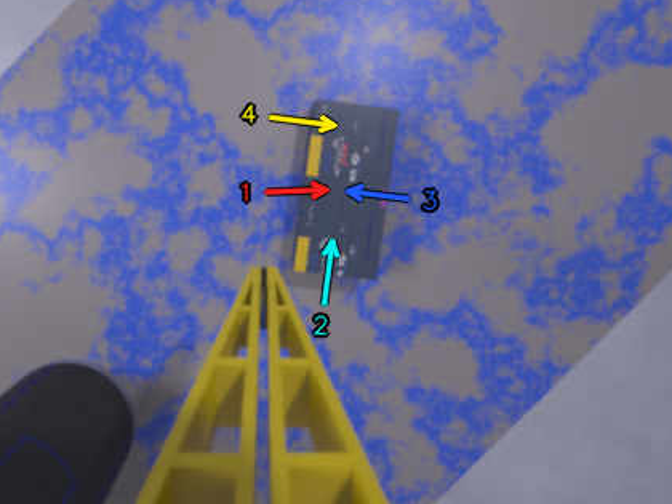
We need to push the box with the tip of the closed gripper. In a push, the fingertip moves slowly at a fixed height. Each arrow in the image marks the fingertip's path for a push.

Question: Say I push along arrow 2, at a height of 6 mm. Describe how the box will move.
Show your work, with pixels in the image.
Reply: The push goes from [324, 303] to [332, 241].
In the image, it goes mostly up.
The center of mass is at [342, 190].
The push's line passes through the center of mass.
Pushing up, through the center of mass, slides it with almost no turn.
Answer: It slides along with almost no turn.
